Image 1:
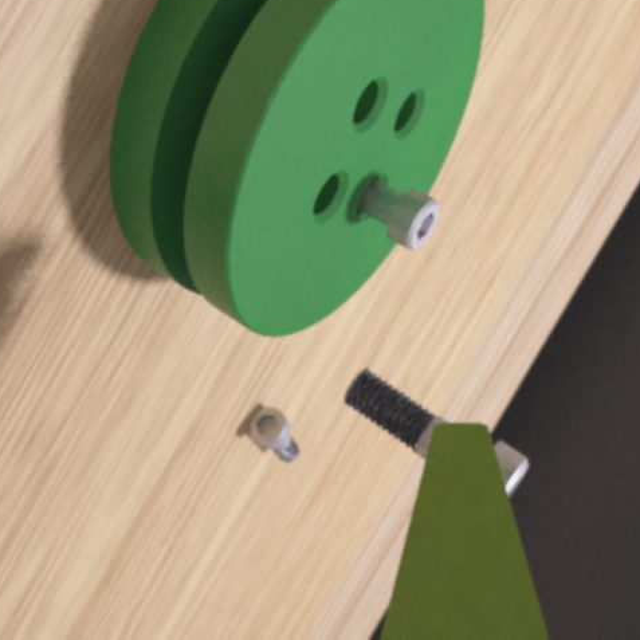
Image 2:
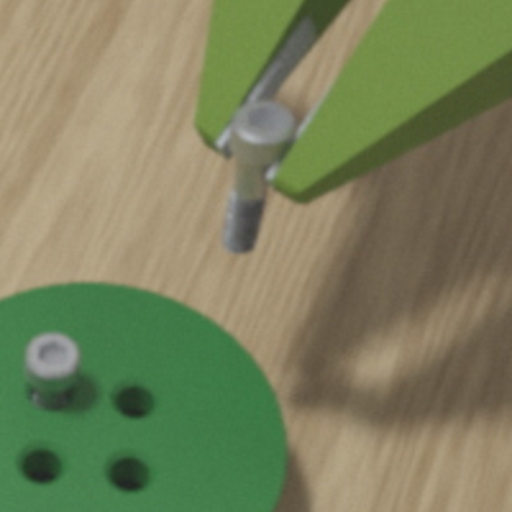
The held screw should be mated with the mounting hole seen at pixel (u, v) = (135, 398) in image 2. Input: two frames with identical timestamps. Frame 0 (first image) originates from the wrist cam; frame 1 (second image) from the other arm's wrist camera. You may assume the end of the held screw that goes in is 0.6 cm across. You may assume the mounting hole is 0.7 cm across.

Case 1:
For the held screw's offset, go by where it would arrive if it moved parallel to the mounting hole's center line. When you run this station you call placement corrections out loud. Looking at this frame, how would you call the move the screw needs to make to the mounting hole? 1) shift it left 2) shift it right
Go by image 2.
1

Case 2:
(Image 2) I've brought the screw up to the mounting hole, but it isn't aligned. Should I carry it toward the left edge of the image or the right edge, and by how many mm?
The left edge, 11.6 mm

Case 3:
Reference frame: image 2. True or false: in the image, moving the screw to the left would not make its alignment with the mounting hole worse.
True

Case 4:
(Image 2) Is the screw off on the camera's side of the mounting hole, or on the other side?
the other side

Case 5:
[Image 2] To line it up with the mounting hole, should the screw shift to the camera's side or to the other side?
the camera's side

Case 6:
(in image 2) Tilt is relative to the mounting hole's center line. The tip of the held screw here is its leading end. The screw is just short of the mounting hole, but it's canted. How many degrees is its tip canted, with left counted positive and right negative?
-1.9°

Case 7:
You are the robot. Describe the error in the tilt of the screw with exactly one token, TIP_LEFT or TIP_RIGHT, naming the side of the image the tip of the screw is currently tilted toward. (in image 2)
TIP_RIGHT

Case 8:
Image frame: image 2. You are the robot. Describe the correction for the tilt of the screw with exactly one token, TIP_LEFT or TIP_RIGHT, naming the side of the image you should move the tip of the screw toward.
TIP_LEFT

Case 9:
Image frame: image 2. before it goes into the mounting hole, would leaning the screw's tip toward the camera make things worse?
yes

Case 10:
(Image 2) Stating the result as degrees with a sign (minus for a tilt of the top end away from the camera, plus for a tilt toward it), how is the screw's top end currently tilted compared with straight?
-2.6°
